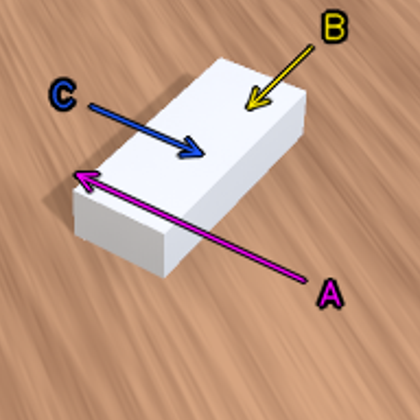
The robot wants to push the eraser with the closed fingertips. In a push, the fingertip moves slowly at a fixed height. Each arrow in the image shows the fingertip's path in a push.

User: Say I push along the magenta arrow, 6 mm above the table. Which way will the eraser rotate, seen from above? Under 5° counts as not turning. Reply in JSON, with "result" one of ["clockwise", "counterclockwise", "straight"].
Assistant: {"result": "clockwise"}
